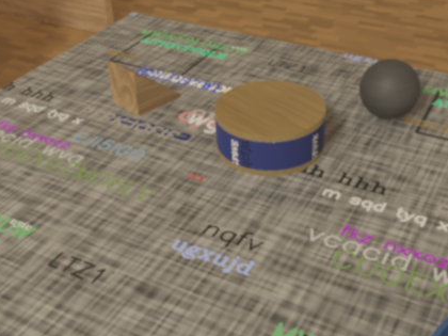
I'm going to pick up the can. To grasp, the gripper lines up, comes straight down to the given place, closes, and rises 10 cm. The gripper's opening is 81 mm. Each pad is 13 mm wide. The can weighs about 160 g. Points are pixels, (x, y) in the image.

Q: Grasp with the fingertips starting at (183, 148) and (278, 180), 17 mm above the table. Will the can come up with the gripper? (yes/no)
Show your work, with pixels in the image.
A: Way in: clear.
Between the pads: nothing. They close 10 mm to the side of it.
Answer: no
